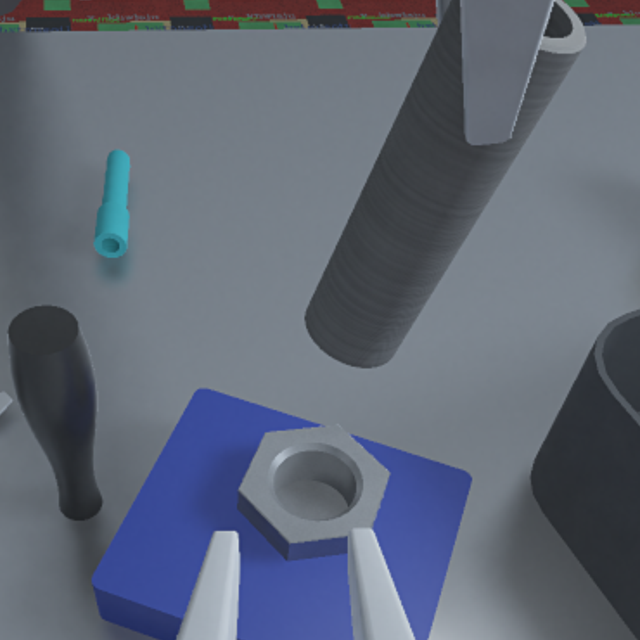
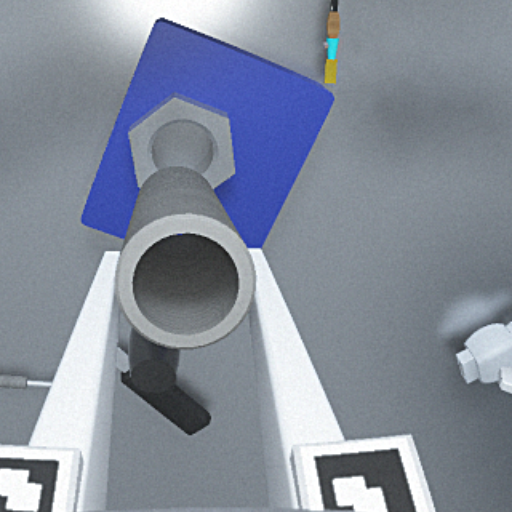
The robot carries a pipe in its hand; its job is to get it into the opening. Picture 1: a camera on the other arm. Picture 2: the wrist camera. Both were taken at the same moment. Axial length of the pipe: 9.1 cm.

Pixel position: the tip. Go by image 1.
[351, 329]
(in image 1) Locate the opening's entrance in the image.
[315, 480]
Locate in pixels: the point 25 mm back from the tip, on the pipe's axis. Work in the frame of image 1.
[388, 262]
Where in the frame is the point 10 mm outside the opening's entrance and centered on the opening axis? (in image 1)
[318, 462]
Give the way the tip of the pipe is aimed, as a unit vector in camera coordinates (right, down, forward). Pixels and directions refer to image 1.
[-0.32, 0.54, 0.78]
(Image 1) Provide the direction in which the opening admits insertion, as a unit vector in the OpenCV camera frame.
[-0.08, 0.57, 0.82]
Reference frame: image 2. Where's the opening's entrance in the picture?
[182, 153]
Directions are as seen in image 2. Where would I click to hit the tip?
[176, 205]
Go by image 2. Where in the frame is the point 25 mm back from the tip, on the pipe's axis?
[177, 219]
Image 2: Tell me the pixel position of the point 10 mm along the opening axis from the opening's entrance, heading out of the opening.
[183, 160]
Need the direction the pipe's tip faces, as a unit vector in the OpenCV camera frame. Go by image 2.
[-0.03, -0.19, 0.98]
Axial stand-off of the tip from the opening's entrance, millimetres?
67.0 mm
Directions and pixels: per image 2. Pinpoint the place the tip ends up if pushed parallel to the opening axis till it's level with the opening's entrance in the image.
[175, 146]
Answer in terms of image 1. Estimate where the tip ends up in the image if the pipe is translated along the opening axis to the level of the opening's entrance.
[324, 472]
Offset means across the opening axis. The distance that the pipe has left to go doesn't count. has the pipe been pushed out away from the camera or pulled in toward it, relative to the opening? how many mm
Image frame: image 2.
pulled in toward the camera, 3.5 mm
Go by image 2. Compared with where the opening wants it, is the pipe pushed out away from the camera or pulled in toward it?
Pulled in
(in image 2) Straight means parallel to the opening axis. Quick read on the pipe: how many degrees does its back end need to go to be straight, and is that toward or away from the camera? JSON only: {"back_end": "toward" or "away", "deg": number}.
{"back_end": "away", "deg": 14}
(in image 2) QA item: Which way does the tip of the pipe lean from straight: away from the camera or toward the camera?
The tip leans 14° away from the camera.
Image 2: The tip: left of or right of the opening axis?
Left
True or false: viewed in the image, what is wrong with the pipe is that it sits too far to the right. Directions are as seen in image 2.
False
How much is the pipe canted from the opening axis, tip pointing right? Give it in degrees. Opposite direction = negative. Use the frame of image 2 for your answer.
-1
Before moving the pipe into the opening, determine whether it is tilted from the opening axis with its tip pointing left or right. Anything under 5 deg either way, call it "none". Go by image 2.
none
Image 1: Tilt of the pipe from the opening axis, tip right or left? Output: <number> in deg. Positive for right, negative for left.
-14
